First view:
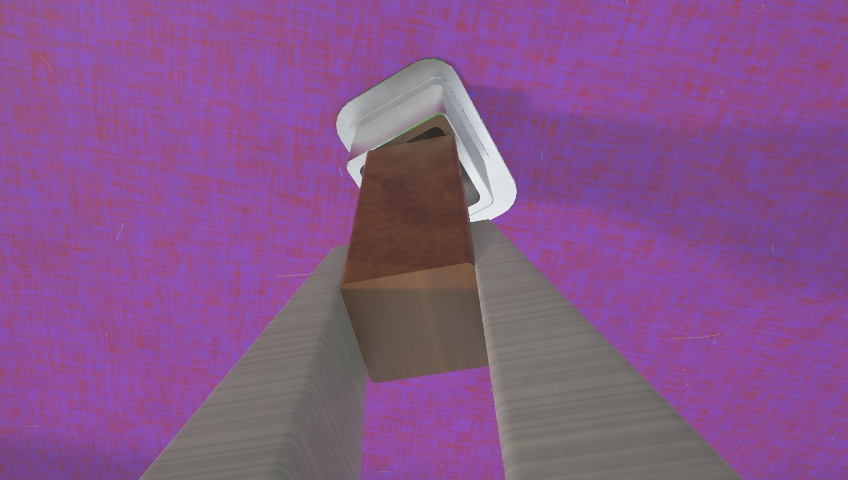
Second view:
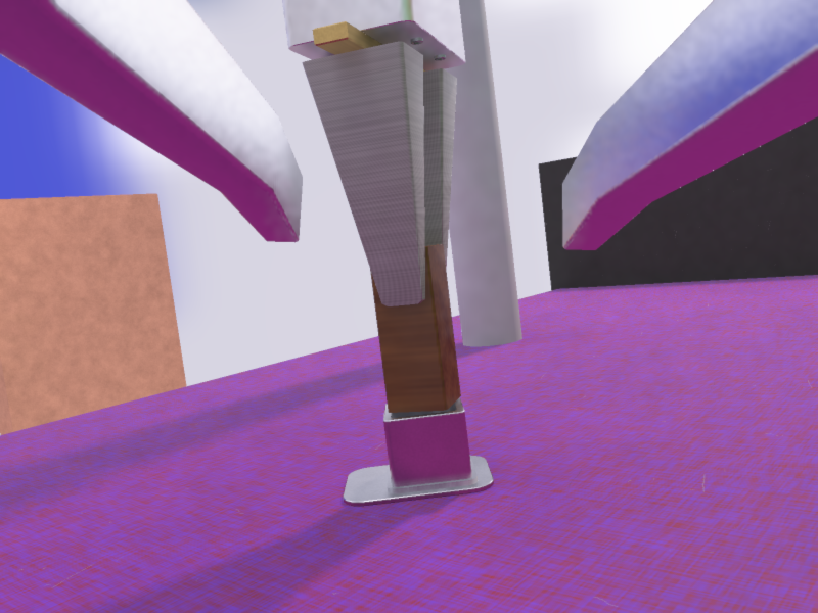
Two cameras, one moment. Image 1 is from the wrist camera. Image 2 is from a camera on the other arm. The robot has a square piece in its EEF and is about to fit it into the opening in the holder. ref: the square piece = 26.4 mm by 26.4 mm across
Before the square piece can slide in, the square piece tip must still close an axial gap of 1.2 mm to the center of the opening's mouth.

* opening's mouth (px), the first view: x=420, y=184
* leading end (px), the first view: x=418, y=183
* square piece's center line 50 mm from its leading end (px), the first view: x=419, y=276
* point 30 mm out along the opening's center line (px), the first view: x=421, y=233
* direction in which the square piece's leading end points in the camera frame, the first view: [0.00, -0.50, 0.86]
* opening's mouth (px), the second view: x=423, y=406
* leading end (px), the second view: x=425, y=403
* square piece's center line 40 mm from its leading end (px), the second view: x=414, y=313
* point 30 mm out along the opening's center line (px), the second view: x=414, y=339
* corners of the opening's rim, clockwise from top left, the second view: x=391, y=403, x=452, y=396, x=457, y=410, x=390, y=418
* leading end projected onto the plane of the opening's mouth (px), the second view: x=425, y=406
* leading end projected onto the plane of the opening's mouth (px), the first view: x=418, y=181
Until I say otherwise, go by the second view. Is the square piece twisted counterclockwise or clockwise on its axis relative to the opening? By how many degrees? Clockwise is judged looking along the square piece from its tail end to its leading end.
clockwise, 18°
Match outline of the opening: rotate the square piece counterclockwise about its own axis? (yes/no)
yes
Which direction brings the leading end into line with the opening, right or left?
left
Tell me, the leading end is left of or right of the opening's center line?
right
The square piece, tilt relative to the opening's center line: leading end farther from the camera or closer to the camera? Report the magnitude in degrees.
0°
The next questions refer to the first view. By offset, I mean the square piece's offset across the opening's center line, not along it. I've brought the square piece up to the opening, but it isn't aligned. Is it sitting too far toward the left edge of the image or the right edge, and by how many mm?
The left edge, 1 mm
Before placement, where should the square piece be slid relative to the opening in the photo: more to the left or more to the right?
It should be slid more to the right.
